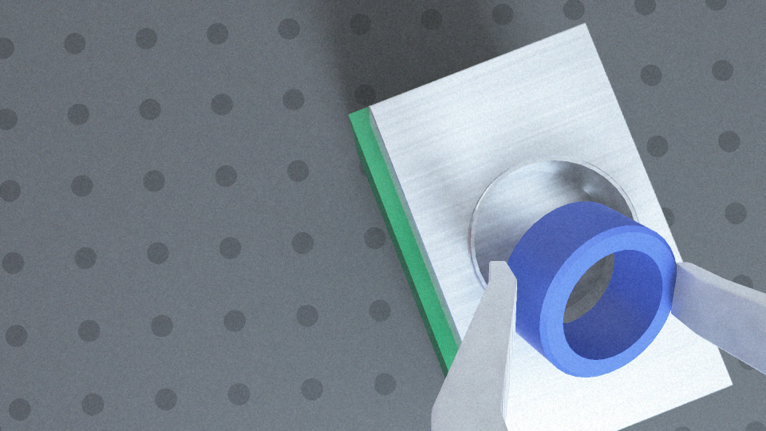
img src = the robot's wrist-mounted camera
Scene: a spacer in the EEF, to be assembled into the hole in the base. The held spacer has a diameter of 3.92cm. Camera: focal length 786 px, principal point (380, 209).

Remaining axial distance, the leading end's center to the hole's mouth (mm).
Can't tell exactly when looking along the axis: about 0 to 21 mm. A side view would help.
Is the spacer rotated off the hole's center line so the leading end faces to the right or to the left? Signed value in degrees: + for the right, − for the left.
-23
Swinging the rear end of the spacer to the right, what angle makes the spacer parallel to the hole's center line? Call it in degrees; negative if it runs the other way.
-23
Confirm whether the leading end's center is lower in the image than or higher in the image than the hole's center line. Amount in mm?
8.5 mm lower
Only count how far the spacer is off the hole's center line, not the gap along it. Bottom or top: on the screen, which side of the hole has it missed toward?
bottom
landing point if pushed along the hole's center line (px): (556, 273)
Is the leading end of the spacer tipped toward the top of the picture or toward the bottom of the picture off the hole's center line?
up
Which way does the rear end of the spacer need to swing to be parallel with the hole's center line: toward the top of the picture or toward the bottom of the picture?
up
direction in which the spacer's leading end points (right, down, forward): [-0.39, -0.34, 0.85]
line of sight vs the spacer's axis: 45°
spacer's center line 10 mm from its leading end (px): (593, 291)
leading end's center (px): (568, 274)
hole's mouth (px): (555, 241)
